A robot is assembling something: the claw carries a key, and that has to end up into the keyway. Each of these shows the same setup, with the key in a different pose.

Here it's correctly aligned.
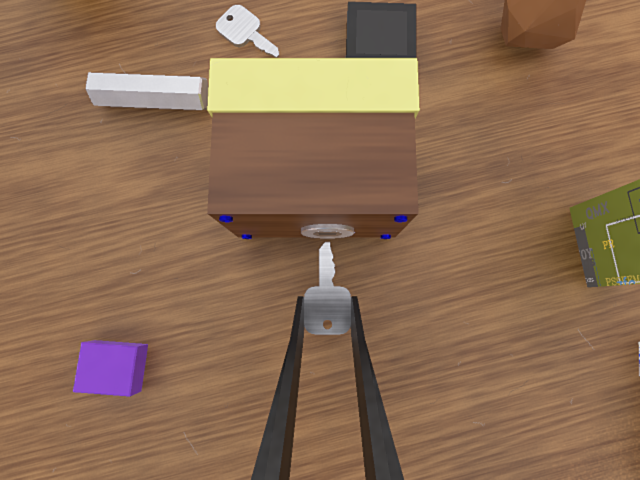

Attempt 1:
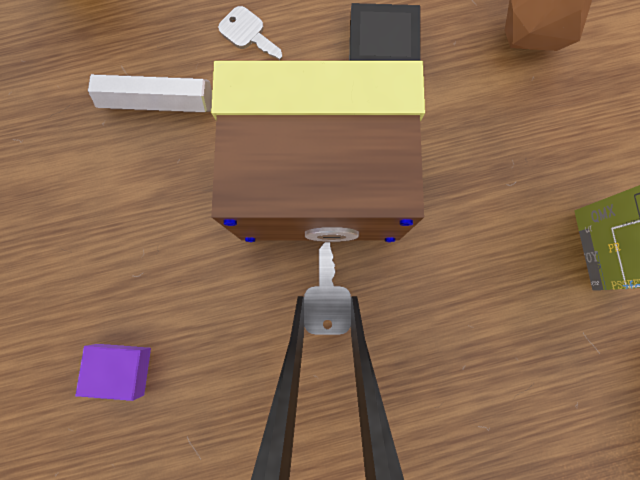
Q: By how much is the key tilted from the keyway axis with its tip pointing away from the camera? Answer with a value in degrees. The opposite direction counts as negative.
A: 0
